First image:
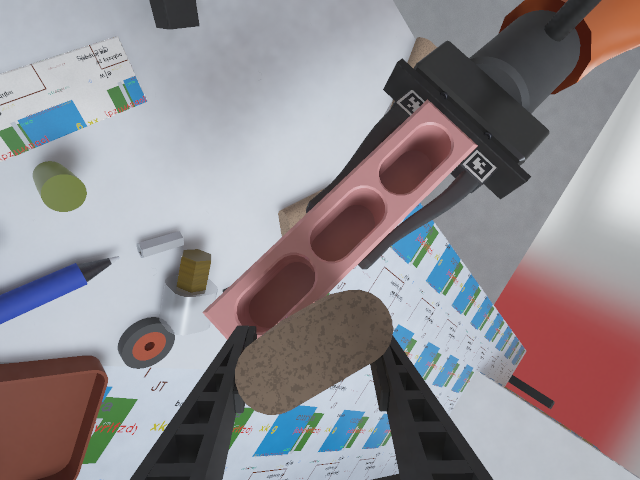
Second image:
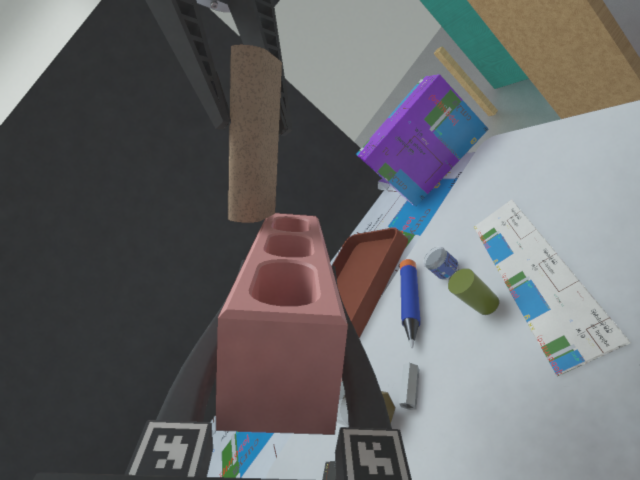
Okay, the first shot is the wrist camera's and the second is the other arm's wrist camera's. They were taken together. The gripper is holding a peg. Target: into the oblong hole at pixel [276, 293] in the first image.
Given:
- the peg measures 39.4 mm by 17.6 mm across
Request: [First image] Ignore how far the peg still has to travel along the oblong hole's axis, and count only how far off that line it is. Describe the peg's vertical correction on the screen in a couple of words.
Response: Move it up
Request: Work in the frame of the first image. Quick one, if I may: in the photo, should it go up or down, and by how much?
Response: Up, 14 mm
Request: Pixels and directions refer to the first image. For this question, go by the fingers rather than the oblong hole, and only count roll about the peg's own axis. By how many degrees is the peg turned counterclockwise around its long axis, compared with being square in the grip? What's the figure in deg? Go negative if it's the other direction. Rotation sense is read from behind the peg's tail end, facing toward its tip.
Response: +29
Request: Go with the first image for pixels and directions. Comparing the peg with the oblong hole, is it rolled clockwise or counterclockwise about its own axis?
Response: clockwise
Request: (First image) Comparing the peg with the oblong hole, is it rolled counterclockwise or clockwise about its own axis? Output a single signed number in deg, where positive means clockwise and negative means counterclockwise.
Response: +15
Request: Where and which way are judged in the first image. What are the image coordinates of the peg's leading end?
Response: [313, 325]
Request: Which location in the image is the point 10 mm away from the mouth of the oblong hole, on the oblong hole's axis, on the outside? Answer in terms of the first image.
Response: [273, 292]
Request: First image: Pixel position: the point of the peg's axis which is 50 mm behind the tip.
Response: [314, 336]
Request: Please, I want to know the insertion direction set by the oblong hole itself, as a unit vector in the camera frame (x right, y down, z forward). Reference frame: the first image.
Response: [-0.01, 0.16, 0.99]
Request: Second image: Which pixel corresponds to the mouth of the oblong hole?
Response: [291, 223]
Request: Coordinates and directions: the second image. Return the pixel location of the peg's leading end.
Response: [252, 215]
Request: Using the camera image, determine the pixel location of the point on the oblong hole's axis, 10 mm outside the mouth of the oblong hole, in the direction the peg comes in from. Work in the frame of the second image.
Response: [292, 206]
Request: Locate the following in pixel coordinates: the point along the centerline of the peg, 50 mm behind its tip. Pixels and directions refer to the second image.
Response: [255, 123]
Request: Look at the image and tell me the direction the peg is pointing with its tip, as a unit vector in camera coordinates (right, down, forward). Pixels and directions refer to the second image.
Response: [-0.07, 0.97, 0.24]
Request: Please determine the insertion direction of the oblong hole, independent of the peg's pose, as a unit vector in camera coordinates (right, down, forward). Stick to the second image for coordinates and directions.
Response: [-0.08, 0.97, 0.23]
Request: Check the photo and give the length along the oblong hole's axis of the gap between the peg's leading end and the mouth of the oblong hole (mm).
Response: 3 mm
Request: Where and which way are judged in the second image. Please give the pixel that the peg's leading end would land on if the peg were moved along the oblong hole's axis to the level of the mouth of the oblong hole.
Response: [252, 221]
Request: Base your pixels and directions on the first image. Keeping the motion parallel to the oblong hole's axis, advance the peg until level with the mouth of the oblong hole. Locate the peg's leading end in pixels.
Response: [313, 325]
